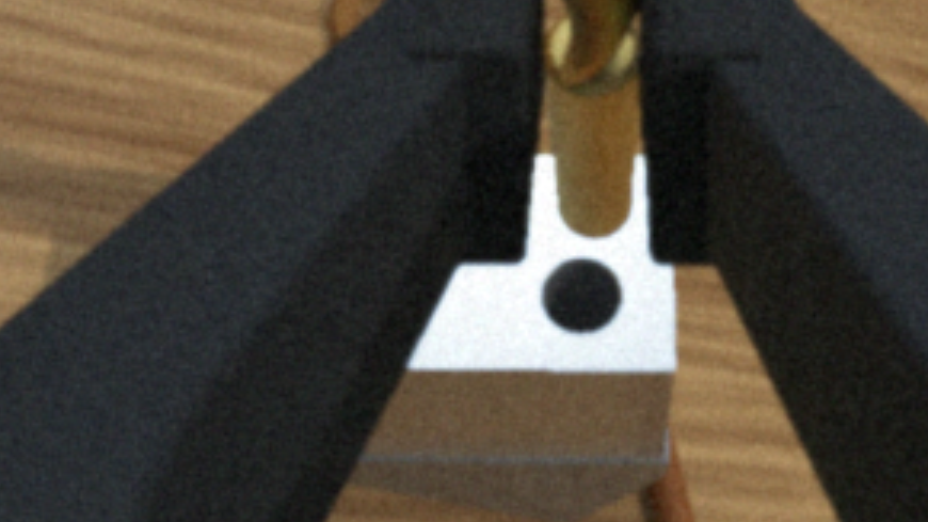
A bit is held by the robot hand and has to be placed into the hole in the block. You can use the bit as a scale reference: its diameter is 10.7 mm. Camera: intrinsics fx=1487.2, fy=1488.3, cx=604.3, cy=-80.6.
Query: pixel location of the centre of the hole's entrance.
(581, 294)

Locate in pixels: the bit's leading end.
(594, 205)

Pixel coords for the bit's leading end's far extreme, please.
(594, 175)

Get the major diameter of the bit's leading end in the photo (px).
63 px

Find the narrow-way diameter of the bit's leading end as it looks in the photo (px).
60 px

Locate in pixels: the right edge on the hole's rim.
(620, 294)

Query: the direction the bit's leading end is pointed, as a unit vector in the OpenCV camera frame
[0.00, 0.51, 0.86]

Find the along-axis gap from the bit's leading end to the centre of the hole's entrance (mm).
28.1 mm

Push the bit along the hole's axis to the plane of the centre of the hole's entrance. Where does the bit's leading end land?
(594, 294)

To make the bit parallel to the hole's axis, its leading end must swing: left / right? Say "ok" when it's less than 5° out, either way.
ok

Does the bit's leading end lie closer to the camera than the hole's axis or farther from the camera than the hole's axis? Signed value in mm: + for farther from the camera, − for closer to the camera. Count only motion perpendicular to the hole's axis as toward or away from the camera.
0.0

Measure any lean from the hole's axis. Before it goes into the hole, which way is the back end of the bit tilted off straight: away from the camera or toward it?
The back end is tilted 8.0° toward the camera.

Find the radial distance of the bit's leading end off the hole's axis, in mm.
1.9 mm
